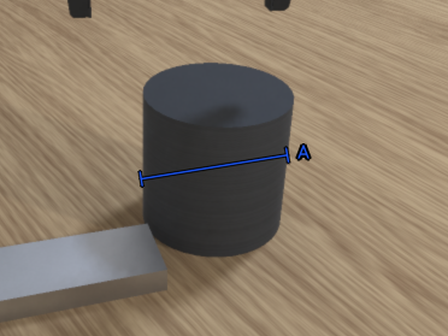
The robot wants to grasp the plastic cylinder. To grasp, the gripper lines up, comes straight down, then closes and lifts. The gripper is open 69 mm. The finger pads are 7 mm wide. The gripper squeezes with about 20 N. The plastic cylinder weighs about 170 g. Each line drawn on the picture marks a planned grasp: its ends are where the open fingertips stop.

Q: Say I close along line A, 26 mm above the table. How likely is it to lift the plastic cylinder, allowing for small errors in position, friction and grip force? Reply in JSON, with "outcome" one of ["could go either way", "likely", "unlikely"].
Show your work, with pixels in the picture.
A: Open fingertips: [141, 178] and [287, 155]
Way in: clear.
The fingers overlap it by 35 mm from their tips.
Width at the pads: 62 mm
Once gripped, the pads press on it head-on.
Weight: about 170 g
Center of mass: [214, 155], 2 mm horizontally from the middle of where it's gripped
The pads can hold that.
Answer: {"outcome": "likely"}
